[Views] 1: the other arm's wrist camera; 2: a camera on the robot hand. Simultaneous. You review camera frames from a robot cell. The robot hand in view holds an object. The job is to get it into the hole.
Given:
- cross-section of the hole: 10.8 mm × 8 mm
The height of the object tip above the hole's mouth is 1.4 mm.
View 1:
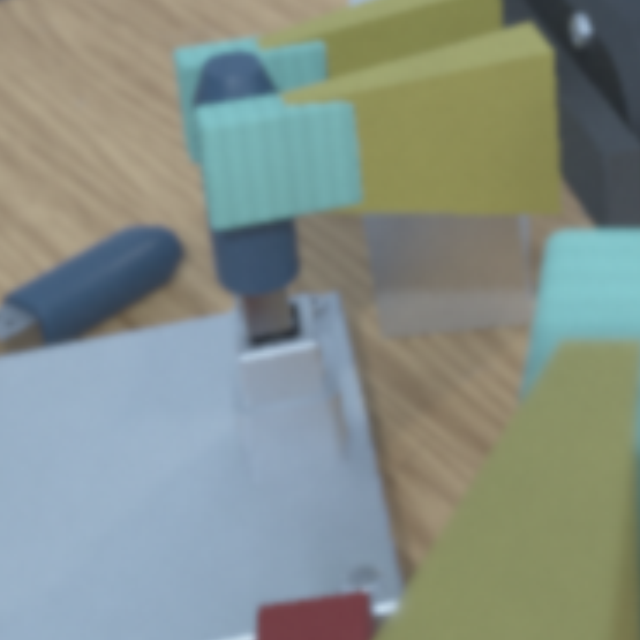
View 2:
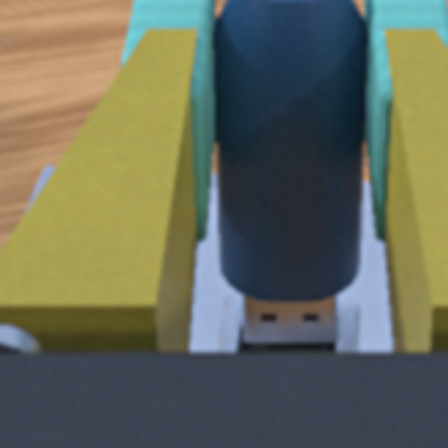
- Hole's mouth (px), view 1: (274, 324)
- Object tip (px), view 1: (263, 318)
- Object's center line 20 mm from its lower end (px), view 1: (249, 205)
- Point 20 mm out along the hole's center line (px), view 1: (254, 213)
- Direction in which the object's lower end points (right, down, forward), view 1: [0.01, 0.92, 0.40]
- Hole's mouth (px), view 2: (288, 337)
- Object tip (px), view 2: (289, 317)
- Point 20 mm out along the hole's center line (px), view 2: (286, 188)
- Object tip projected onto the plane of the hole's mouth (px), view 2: (289, 327)
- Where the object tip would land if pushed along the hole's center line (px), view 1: (265, 325)
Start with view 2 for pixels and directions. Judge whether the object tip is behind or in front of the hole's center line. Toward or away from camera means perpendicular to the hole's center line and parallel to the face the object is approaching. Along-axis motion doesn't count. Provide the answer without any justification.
Behind
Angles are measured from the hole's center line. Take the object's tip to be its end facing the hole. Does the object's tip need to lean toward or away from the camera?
It needs to lean toward the camera.
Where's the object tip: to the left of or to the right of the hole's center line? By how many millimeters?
0.2 mm right
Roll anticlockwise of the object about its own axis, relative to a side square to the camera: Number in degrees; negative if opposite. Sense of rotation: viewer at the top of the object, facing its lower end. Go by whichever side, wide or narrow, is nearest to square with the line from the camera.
0
